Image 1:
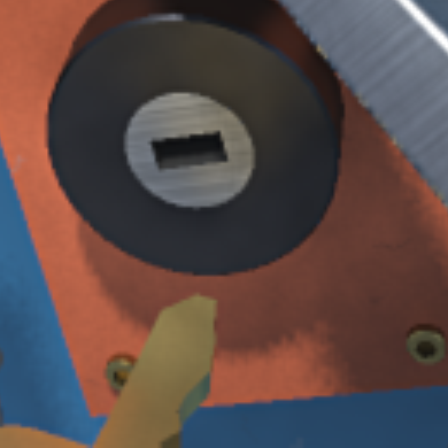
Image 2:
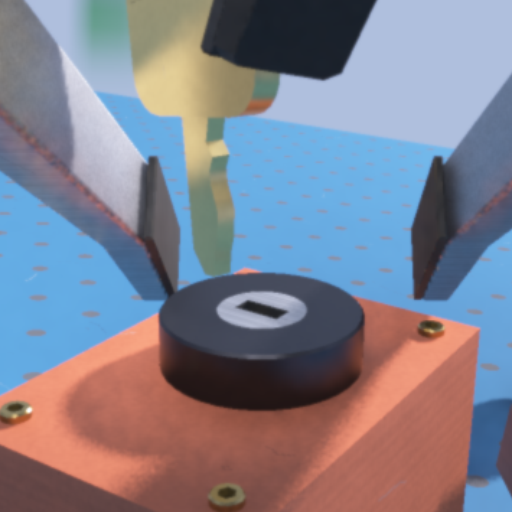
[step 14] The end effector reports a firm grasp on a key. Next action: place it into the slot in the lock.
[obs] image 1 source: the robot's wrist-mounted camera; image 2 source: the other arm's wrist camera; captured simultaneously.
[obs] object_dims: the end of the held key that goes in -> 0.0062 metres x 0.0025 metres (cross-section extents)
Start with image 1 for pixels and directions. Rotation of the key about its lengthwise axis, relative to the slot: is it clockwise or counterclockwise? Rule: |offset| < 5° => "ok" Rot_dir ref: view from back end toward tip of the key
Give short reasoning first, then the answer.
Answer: Across its tip, its midline runs from (195, 306) to (215, 312)
Matched to the slot, that would run from (196, 309) to (215, 309)
So it's rolled about 18° clockwise
=> clockwise
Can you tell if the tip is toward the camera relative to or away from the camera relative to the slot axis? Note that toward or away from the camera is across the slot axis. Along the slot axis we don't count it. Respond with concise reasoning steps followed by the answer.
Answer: Image 1: tip at (205, 309), slot at (189, 150)
Image 2: tip at (217, 273), slot at (261, 309)
Let g be the gap along the axis, d the offset away from image 1's camera, and s the offset to the right in image 1
s ≈ 4.7 mm
In image 1 it looks 12.3 mm out along the axis: 0.6 g + 0.8 d - 0.02 s = 12.3
In image 2 it looks 4.4 mm out along the axis: 0.91 g - 0.2 d - 0.35 s = 4.4
Solving: g = 8.6 mm, d = 9.0 mm
=> away
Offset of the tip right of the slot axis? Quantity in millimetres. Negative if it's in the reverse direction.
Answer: 4.7
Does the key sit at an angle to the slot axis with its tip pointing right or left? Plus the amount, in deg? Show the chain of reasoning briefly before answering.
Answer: Tip at (205, 309)
10 mm back along its center line: (168, 389)
If it were straight, that would be at (187, 397)
The difference has a component of 20.4 px left
At about 12.25 px/mm, that's 20.4 / 12.25 = 1.7 mm
Its back end leans asin(1.7 / 10) = 10° that way, so its tip points right
=> right, 10°
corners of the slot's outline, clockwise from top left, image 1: (149, 140), (220, 130), (228, 161), (158, 170)
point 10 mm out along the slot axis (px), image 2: (262, 240)
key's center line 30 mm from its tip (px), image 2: (197, 26)
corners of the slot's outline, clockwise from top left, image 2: (234, 307), (247, 300), (289, 311), (276, 319)
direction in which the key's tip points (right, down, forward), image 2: [0.06, 0.98, 0.21]
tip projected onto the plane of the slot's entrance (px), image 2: (218, 336)
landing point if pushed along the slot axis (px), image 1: (219, 243)
